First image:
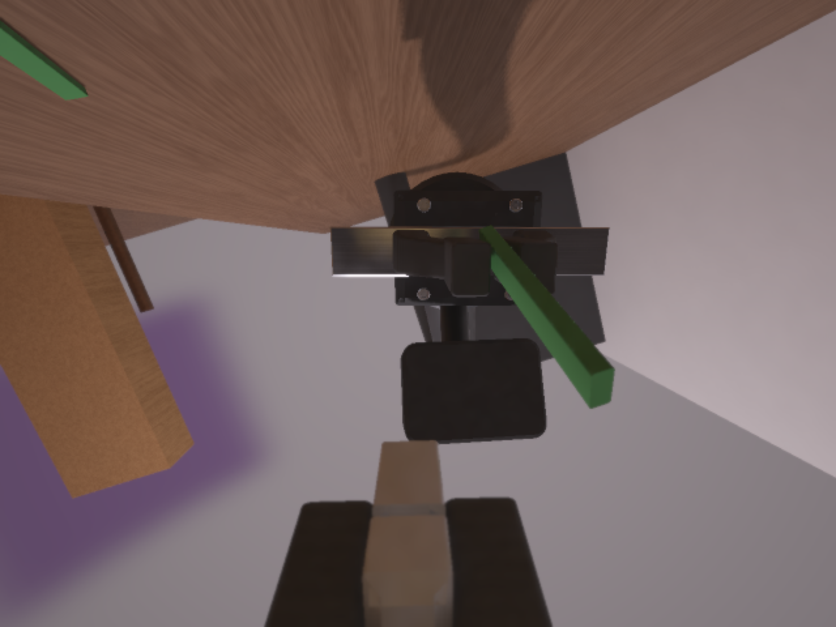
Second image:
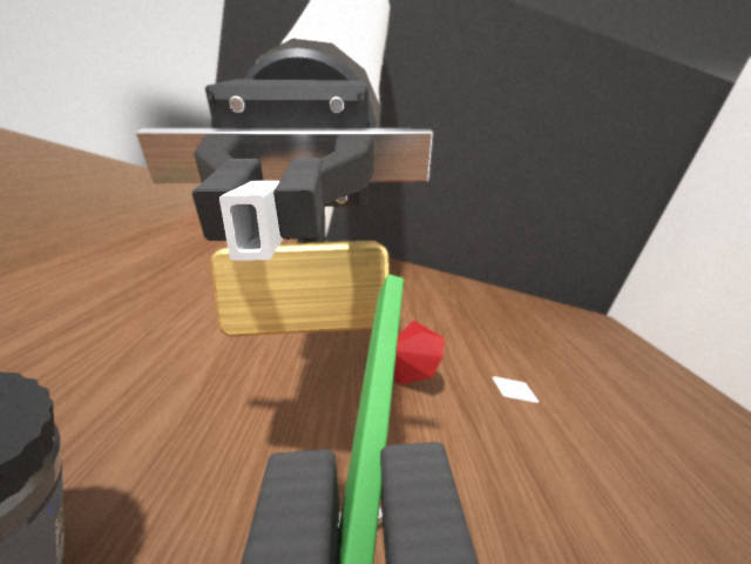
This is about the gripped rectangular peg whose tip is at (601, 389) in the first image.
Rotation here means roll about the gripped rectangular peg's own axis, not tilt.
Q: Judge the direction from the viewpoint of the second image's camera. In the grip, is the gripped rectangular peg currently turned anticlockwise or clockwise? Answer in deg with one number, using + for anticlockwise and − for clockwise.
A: -14

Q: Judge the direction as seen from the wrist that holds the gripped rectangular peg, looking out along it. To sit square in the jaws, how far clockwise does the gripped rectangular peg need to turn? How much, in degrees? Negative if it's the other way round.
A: -14

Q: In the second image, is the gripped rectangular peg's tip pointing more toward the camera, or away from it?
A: away

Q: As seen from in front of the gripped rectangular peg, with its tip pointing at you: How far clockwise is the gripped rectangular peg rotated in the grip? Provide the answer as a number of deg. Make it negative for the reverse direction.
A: -14

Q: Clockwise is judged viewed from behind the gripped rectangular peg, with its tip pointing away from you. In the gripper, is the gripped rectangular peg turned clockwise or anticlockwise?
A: clockwise
